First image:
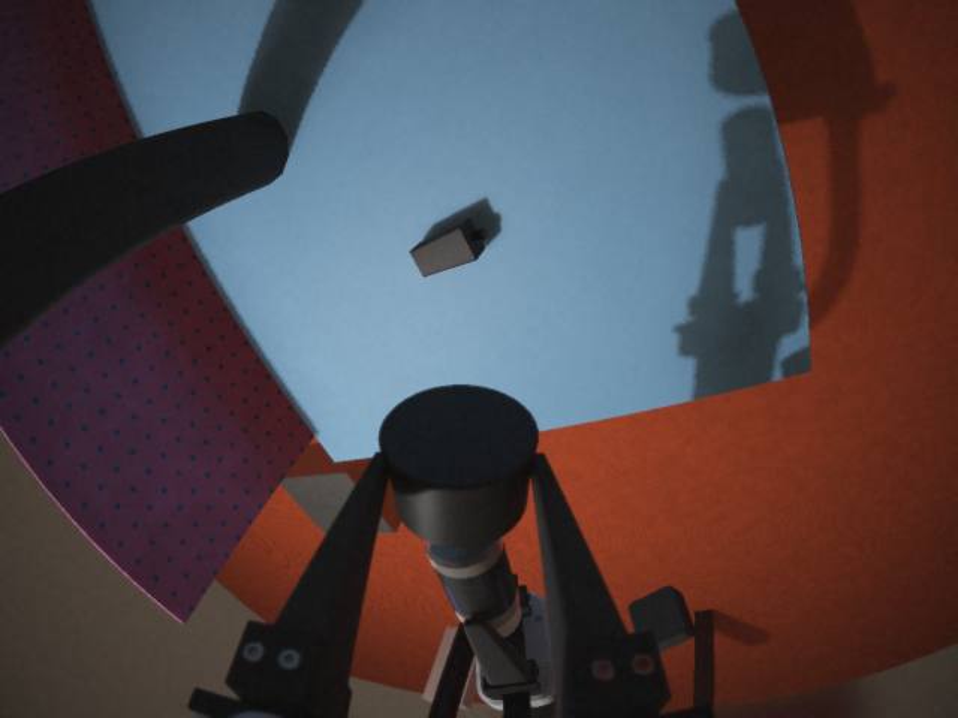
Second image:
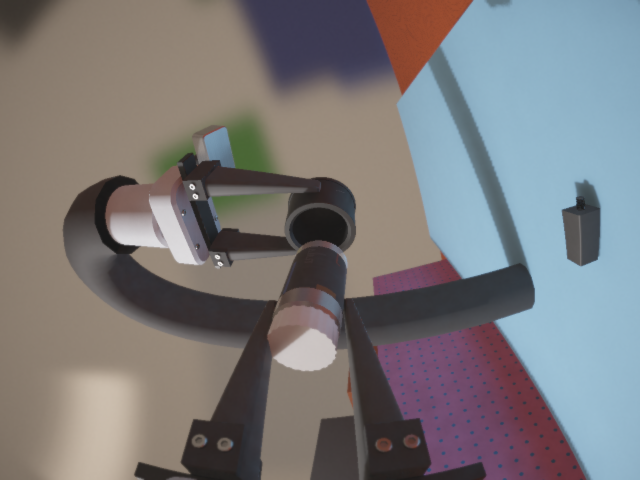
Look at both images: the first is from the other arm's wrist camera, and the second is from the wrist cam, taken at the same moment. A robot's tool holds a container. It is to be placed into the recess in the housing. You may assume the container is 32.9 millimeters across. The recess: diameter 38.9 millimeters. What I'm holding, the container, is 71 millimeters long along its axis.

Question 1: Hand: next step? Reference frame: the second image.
Swing the container's back end 5.5° to the right and 11.3° away from the viewer, pivoting on its leading end. Then push it straight in.
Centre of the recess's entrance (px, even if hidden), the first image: [460, 494]
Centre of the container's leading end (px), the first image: [461, 535]
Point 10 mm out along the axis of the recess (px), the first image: [461, 511]
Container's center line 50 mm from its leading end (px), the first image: [484, 596]
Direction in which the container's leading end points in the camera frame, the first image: [-0.20, -0.87, -0.44]
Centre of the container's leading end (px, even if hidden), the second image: [321, 262]
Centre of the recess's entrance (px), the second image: [320, 232]
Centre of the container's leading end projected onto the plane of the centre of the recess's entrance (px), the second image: [322, 233]
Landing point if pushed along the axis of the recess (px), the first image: [459, 491]
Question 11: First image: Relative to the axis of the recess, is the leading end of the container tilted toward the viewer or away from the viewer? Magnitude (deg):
Away, 5.0°
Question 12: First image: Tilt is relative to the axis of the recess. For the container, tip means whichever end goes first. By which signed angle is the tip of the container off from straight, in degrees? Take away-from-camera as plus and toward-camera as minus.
+5.0°
